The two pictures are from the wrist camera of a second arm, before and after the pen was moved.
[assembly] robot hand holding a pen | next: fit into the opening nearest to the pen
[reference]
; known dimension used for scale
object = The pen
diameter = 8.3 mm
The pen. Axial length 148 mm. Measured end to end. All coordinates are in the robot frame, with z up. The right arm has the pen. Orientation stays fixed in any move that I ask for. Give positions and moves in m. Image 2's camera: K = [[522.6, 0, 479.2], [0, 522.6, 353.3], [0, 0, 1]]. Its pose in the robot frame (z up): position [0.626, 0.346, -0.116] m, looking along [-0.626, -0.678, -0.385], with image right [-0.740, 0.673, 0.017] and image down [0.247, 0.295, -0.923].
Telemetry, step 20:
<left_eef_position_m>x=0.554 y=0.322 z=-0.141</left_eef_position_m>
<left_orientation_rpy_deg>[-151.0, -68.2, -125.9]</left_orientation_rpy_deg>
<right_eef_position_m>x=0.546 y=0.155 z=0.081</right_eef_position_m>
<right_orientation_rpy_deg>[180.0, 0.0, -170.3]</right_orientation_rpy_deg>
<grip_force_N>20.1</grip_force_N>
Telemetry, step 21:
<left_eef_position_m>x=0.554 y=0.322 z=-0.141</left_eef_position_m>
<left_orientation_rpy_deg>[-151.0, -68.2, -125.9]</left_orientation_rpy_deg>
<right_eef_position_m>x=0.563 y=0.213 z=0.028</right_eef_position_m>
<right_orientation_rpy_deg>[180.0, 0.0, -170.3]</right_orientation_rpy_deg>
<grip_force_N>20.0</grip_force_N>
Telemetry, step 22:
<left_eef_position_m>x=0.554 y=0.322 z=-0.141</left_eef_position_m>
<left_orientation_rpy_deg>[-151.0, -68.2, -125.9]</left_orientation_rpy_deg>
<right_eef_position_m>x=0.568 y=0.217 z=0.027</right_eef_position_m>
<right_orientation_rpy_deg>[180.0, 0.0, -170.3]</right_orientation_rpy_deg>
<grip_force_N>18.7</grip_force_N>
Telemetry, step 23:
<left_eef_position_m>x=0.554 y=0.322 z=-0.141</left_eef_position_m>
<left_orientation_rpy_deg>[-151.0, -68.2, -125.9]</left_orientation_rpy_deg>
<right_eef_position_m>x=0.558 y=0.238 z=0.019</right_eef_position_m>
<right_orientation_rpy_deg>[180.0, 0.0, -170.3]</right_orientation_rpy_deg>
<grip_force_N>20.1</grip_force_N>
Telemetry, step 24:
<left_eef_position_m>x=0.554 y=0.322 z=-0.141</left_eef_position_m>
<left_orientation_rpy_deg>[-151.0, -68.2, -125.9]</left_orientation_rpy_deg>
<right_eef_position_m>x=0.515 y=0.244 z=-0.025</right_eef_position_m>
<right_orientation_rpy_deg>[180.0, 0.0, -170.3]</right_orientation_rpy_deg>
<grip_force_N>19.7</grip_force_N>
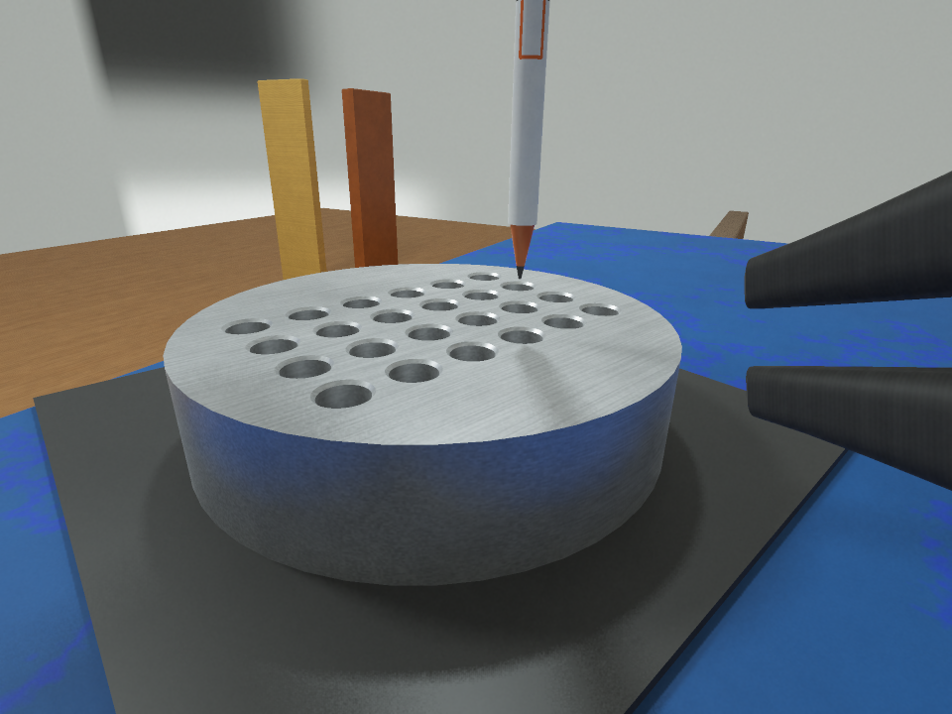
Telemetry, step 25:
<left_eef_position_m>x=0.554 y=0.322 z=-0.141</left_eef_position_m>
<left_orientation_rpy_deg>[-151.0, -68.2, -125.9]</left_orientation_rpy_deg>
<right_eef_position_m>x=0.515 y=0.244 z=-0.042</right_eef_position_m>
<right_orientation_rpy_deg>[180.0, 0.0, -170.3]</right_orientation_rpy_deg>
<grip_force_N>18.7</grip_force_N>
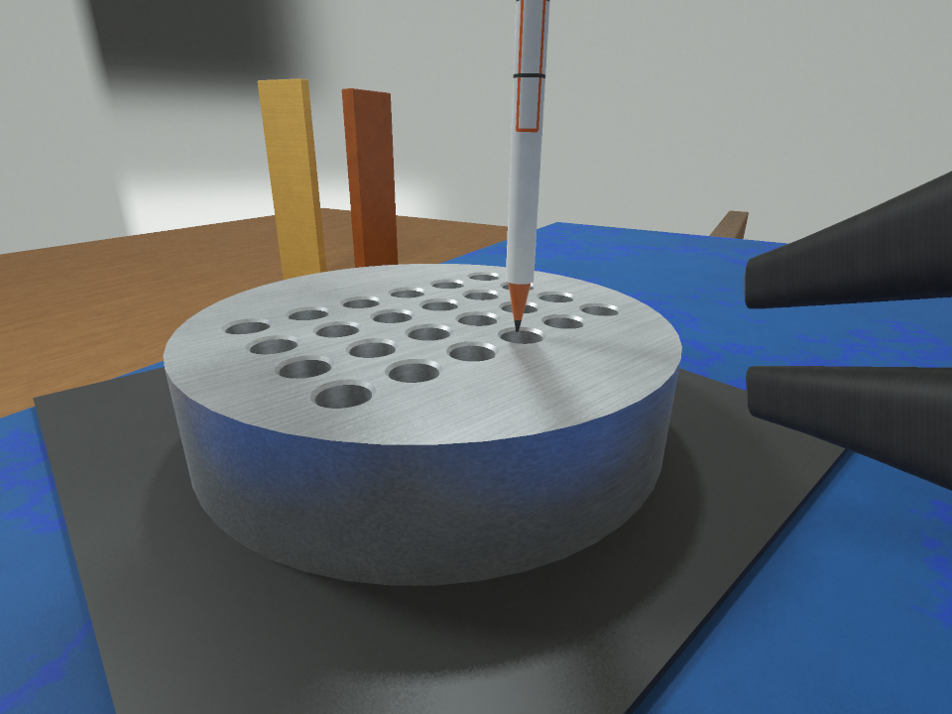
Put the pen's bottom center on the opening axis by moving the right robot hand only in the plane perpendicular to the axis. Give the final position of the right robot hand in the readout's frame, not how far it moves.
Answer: x=0.514 y=0.245 z=-0.042

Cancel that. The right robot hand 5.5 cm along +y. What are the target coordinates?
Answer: x=0.515 y=0.299 z=-0.042
